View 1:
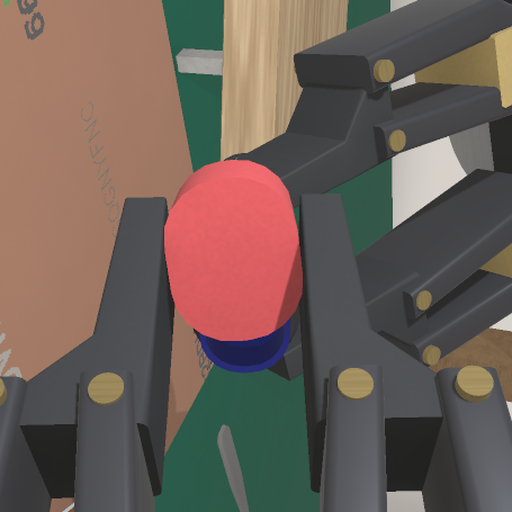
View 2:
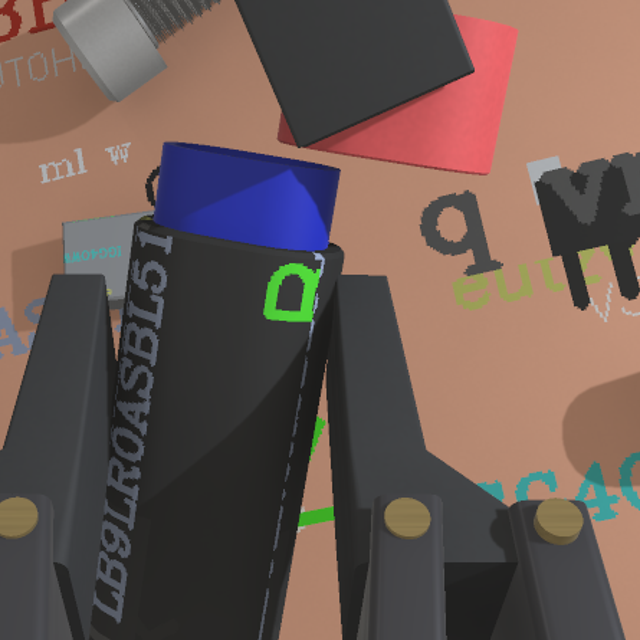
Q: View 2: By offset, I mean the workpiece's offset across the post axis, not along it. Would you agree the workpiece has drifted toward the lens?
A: Yes
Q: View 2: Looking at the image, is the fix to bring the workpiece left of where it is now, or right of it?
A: The fix is to bring it left.
